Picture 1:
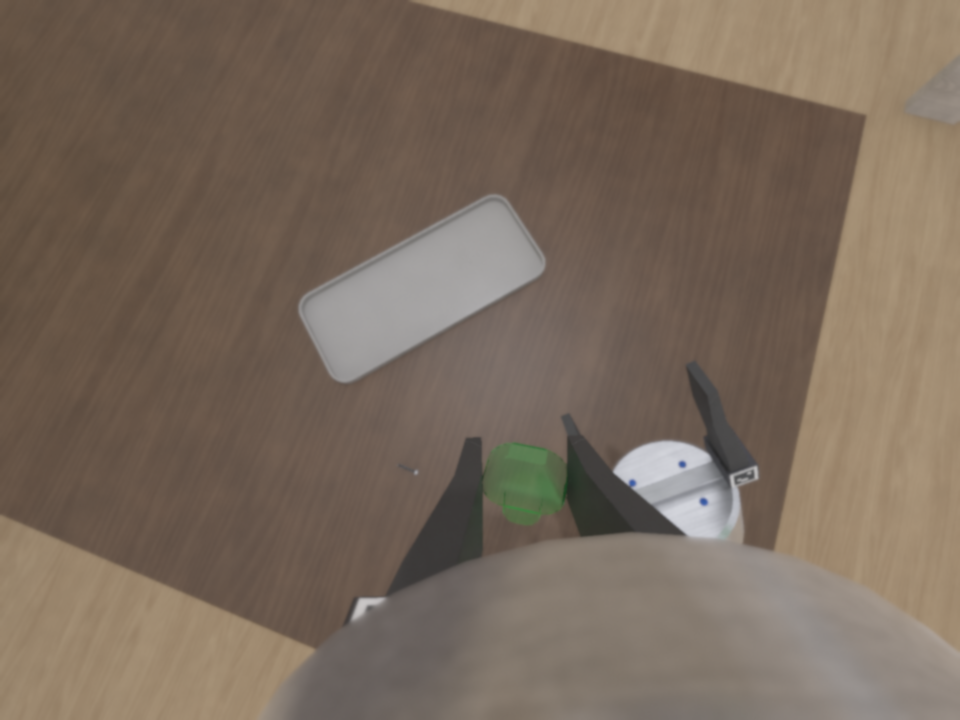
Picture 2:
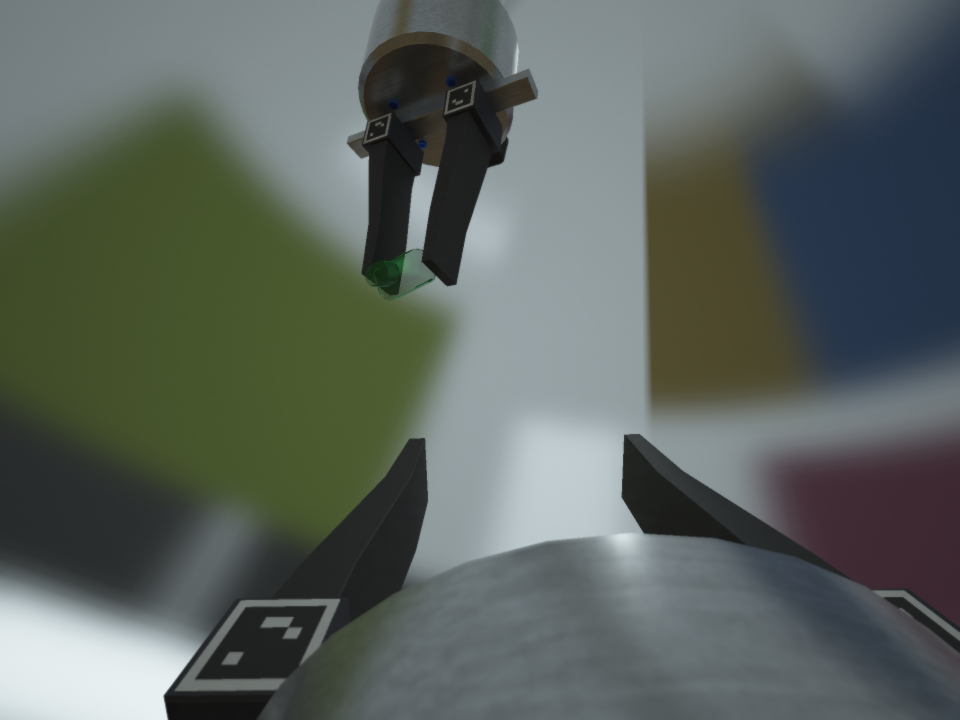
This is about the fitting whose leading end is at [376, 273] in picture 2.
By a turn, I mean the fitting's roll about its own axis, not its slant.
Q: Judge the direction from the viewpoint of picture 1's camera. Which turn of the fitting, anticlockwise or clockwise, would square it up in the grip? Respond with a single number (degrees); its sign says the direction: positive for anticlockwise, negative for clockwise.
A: 14.4
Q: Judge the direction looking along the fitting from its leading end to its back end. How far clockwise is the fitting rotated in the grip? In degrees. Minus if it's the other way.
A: -14.4
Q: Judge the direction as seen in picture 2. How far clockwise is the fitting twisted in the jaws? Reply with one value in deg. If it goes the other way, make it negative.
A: -14.4
